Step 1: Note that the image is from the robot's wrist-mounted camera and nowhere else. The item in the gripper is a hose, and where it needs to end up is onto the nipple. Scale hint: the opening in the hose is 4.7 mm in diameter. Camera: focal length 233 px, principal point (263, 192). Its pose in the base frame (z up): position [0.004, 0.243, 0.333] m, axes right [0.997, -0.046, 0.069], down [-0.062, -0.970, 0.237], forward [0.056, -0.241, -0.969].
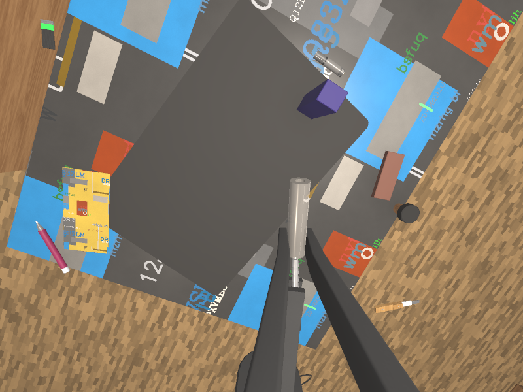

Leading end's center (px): (295, 253)
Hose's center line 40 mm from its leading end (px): (299, 183)
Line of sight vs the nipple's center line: 61°
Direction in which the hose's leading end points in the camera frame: [0.00, 0.93, 0.37]
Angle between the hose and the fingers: 90°
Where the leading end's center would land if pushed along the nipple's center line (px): (295, 270)
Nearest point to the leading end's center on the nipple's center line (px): (295, 242)

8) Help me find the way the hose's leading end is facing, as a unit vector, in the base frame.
[-0.04, -0.99, -0.14]

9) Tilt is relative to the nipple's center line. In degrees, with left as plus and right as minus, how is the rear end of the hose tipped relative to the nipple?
-3°

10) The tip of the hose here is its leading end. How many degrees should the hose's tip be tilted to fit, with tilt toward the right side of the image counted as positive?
3°

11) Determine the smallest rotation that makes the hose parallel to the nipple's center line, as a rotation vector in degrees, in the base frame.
[-9, 0, 1]

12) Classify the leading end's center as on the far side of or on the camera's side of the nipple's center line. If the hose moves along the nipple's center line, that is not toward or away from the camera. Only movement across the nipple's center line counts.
Camera's side

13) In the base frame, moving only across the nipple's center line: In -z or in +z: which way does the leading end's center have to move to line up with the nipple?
-z

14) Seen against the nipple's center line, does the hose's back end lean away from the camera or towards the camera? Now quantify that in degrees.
Towards, 9°

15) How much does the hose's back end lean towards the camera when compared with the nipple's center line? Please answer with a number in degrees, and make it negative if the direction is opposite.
9

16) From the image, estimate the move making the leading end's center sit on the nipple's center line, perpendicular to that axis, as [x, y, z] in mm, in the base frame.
[2.5, -0.3, -12.9]
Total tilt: 9°
